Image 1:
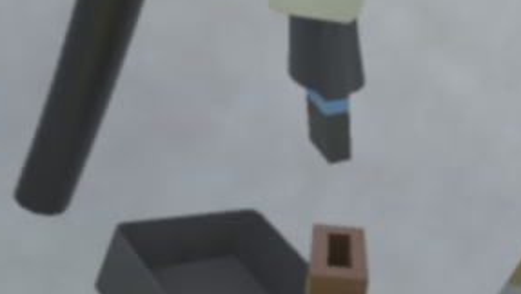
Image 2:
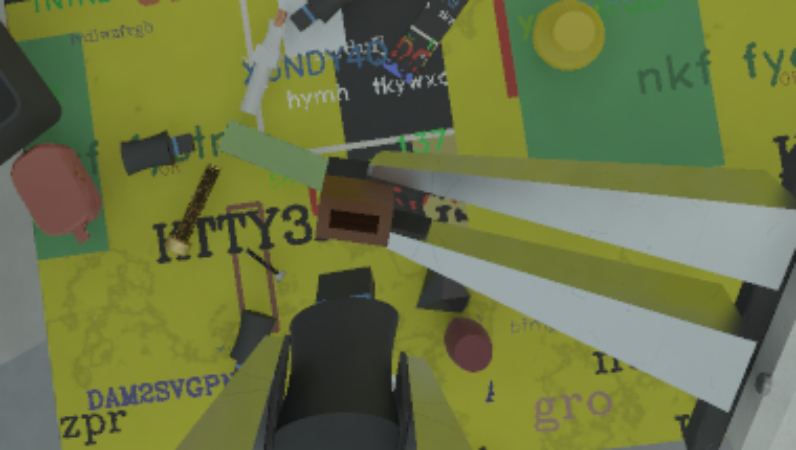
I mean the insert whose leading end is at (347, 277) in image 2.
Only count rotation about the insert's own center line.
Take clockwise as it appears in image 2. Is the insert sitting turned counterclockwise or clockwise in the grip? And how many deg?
20° counterclockwise
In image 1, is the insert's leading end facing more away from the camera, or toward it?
away
